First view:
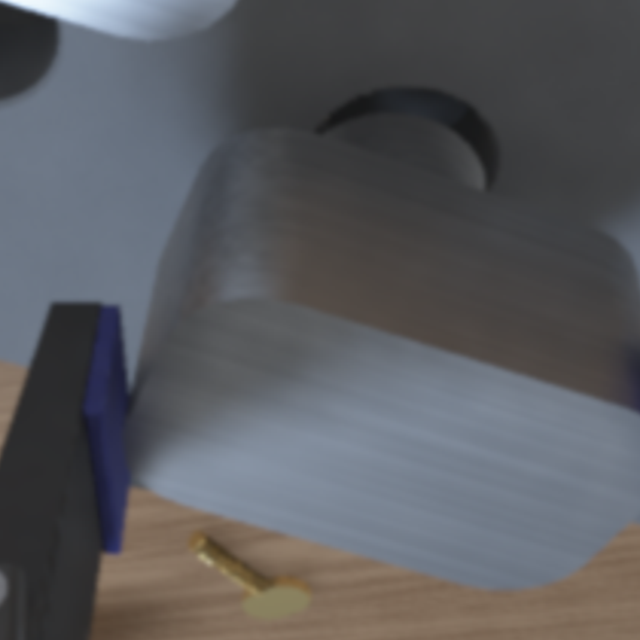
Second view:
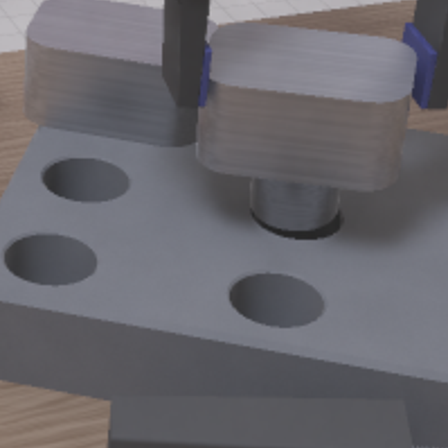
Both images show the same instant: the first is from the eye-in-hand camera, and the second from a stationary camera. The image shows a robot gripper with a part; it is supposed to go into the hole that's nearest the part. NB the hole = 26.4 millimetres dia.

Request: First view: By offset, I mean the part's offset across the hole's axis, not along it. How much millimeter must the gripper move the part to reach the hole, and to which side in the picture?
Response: 2 mm to the right

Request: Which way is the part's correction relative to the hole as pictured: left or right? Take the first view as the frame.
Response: Right

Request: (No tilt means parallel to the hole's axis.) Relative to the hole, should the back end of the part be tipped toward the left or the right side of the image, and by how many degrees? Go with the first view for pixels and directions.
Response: Toward the right side, 3 degrees

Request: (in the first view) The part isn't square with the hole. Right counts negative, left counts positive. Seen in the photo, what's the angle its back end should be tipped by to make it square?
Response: -3°
